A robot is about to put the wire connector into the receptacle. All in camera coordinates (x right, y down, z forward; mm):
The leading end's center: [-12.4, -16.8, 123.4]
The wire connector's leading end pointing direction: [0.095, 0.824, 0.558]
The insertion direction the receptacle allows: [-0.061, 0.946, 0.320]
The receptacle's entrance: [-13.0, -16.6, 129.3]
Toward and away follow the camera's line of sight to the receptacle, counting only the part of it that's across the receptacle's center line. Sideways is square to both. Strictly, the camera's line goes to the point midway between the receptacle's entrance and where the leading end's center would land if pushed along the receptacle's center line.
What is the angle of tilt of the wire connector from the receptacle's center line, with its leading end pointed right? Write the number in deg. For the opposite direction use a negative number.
10
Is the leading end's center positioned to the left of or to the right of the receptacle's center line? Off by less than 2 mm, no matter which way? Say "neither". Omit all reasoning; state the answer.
neither
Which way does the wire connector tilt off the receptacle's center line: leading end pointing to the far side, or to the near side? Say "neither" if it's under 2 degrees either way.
Far side
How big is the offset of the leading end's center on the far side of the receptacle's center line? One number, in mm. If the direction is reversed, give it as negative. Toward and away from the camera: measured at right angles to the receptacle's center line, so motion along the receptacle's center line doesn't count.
-5
